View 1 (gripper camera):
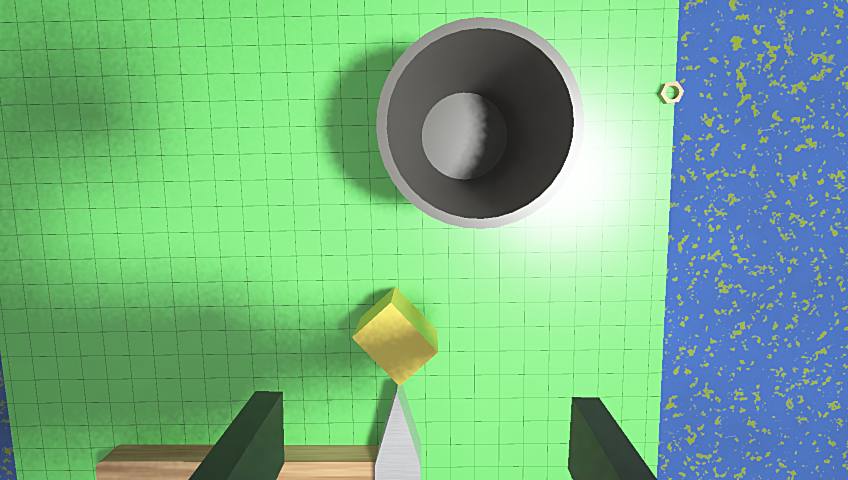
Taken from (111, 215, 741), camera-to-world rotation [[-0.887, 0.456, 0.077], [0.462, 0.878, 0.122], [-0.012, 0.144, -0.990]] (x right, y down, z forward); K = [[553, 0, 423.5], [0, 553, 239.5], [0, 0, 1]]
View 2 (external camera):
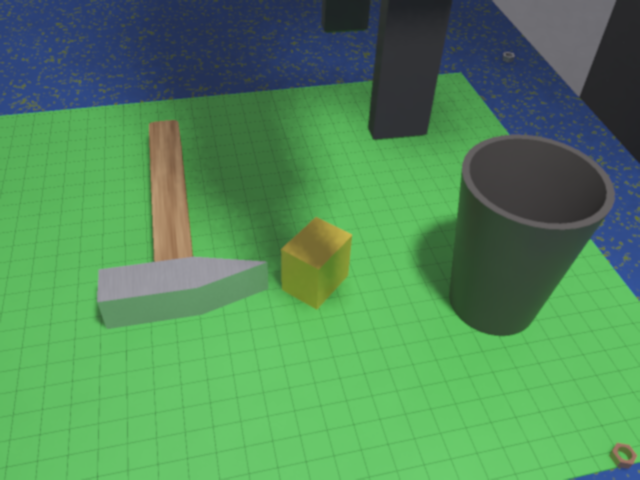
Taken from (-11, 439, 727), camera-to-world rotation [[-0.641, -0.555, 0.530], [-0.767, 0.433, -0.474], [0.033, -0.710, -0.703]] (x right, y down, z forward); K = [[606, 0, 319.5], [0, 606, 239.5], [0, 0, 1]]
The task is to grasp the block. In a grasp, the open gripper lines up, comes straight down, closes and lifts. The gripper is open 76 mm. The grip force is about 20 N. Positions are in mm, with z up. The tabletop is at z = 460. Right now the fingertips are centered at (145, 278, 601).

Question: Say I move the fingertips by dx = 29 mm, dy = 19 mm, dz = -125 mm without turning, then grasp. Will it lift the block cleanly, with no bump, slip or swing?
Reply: No.

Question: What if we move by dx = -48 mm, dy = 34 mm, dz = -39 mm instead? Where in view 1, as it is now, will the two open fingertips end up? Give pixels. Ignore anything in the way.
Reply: (486, 393) and (711, 397)
